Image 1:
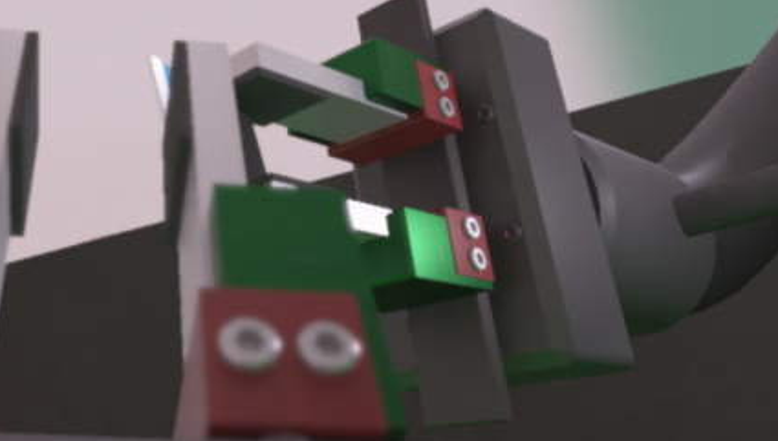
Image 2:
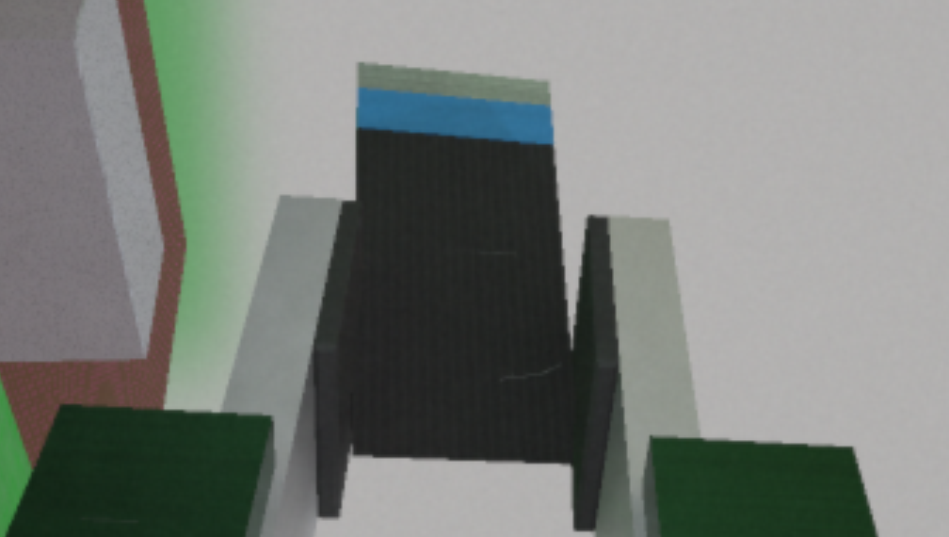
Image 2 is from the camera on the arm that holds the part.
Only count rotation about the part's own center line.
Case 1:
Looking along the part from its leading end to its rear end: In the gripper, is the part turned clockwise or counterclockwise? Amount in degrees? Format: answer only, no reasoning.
8° counterclockwise
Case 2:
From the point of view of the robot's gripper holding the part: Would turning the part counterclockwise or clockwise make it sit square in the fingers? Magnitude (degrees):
8° counterclockwise
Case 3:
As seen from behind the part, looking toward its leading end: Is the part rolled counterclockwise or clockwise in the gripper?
clockwise
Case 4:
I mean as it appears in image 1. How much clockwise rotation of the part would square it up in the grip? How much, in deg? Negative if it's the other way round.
8
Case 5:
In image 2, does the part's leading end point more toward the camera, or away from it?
away
